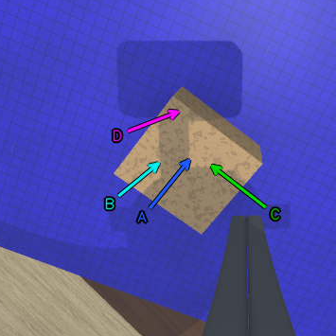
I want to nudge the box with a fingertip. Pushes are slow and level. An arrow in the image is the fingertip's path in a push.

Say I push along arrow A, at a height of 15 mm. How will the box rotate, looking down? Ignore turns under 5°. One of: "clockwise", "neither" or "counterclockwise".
neither
